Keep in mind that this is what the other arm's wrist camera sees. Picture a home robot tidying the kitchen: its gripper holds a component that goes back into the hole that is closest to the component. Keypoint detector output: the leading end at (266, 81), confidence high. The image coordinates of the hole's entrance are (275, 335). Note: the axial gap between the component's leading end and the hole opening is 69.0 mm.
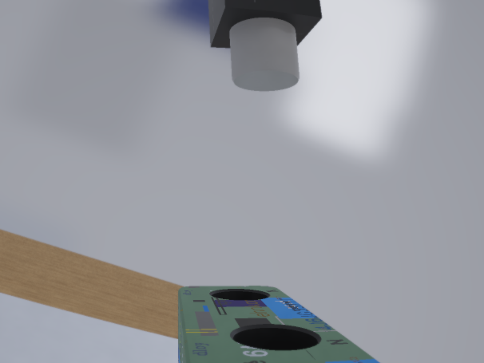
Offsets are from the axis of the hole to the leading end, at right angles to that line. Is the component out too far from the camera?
Yes

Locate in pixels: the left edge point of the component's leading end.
(234, 82)

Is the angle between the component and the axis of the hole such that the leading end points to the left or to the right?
Right

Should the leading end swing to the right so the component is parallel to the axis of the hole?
No

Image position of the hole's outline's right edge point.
(317, 337)

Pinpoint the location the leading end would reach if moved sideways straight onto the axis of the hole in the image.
(278, 63)

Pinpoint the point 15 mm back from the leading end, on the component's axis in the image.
(262, 35)

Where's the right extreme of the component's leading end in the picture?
(298, 81)

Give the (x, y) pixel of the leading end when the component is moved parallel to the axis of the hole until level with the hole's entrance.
(263, 320)

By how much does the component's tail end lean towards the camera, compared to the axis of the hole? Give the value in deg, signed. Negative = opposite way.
-1

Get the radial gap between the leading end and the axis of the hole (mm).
15.4
